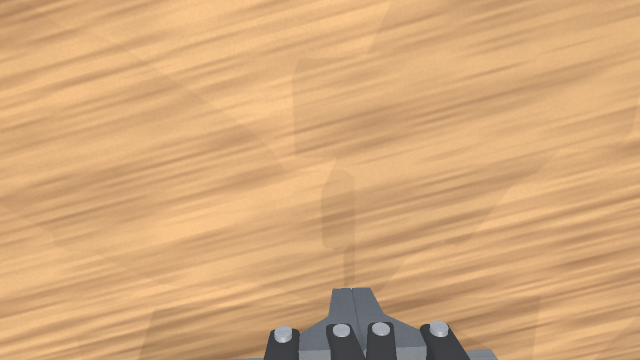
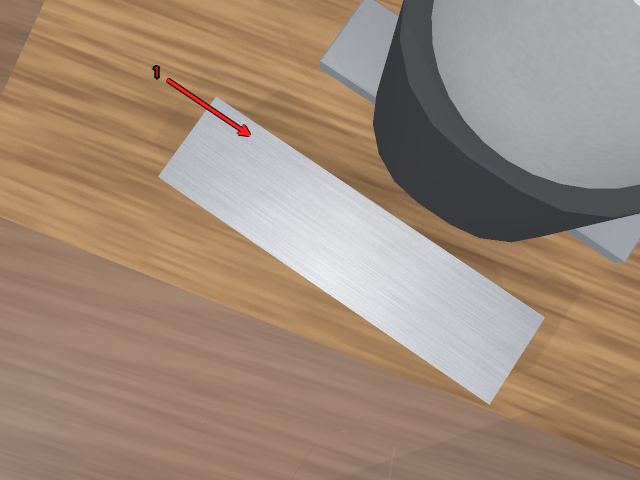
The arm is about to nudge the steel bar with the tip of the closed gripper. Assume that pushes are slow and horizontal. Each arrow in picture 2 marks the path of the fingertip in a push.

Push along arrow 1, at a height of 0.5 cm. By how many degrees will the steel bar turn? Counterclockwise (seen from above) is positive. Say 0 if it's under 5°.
0

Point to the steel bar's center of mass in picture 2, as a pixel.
(347, 249)
